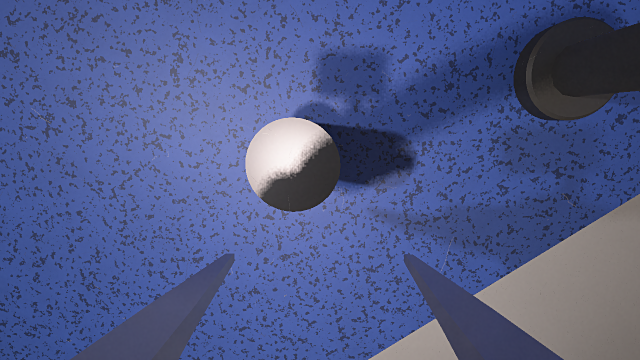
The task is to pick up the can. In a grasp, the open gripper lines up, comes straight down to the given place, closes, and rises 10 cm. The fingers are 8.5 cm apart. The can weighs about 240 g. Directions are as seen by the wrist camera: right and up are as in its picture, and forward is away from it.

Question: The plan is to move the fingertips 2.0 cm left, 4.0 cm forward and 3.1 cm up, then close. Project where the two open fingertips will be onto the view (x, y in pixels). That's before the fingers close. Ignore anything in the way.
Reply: (222, 192) and (355, 192)

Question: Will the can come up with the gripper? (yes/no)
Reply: no
